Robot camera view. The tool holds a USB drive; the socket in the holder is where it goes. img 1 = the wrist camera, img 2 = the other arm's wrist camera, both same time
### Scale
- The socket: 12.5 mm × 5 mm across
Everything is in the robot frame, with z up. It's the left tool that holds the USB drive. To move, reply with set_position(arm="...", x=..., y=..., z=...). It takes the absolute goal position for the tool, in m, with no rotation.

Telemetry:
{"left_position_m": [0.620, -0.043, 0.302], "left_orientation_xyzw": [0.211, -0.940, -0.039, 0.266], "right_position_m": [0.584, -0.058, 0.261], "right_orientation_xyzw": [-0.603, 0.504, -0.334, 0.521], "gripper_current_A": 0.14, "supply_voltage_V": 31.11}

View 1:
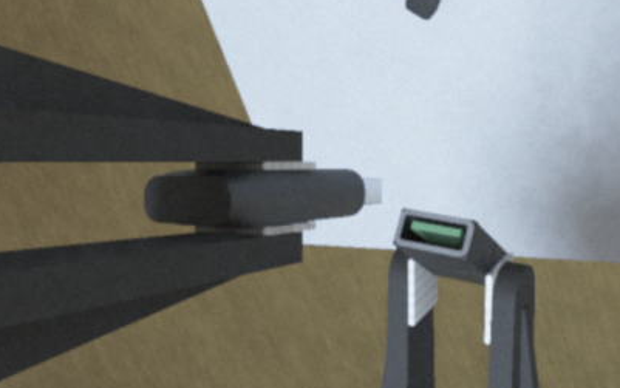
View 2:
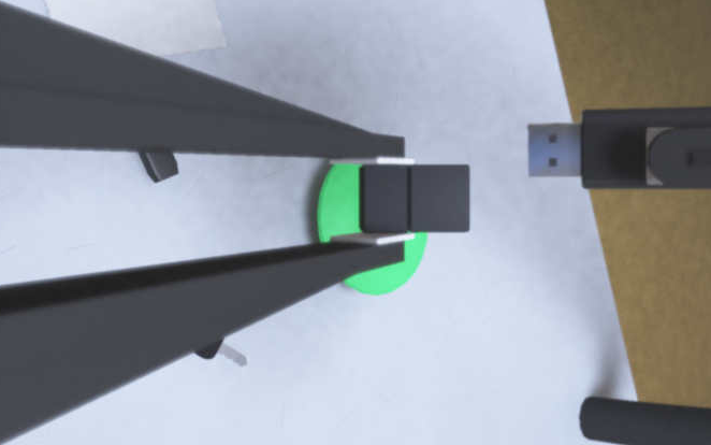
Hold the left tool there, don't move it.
set_position(arm="left", x=0.620, y=-0.043, z=0.302)
